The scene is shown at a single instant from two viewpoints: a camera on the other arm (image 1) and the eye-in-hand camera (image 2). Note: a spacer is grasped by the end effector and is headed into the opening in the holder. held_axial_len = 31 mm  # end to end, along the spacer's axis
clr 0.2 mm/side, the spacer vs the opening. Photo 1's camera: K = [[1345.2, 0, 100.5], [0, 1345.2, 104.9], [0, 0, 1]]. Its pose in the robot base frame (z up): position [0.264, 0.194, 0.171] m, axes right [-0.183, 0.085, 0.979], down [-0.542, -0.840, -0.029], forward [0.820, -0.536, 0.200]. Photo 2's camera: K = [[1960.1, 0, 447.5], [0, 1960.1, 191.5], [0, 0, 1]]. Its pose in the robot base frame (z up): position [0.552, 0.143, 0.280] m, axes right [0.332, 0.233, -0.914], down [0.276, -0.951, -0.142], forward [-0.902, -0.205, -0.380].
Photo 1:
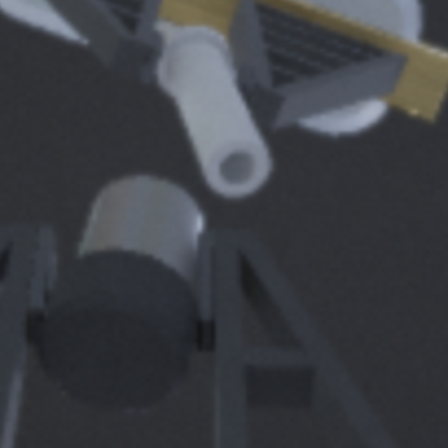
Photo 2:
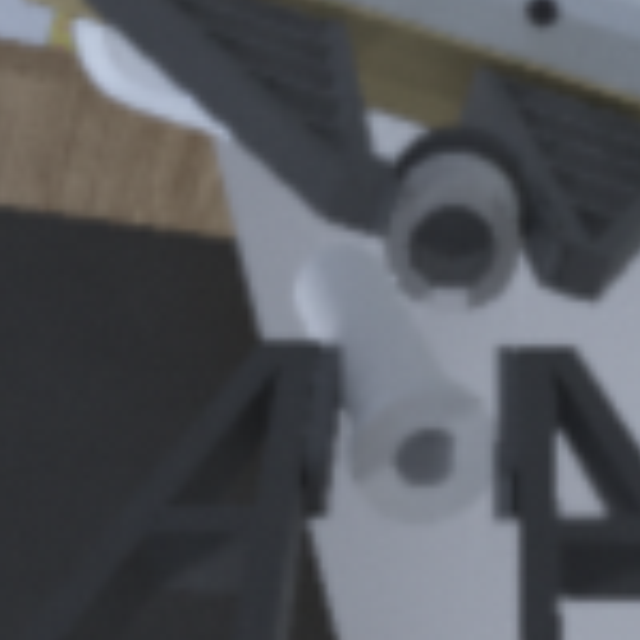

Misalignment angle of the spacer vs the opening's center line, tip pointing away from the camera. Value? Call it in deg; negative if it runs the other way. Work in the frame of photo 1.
-6
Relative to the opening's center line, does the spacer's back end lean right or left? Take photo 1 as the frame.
Left
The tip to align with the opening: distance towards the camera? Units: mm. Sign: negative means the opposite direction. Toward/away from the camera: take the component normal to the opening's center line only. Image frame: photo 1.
1.3
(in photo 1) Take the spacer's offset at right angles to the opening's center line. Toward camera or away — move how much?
1.3 mm toward the camera.
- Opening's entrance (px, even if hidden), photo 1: [147, 222]
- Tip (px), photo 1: [238, 167]
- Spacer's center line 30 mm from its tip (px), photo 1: [193, 64]
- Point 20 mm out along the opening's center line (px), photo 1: [171, 131]
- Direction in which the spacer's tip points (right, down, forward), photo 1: [0.13, 0.46, -0.88]
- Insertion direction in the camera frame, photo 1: [-0.19, 0.51, -0.84]
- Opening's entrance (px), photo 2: [452, 248]
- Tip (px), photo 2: [341, 288]
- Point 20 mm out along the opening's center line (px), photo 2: [447, 302]
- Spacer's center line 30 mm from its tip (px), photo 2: [423, 449]
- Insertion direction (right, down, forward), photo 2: [0.02, -0.20, 0.98]
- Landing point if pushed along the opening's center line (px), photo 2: [355, 243]
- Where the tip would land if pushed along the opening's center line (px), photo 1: [223, 248]
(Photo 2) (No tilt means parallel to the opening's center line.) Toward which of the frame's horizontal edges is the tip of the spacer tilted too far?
Toward the top edge
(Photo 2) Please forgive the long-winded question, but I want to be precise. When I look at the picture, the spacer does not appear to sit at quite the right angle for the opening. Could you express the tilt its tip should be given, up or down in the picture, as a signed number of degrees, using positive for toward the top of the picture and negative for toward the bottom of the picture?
-9°
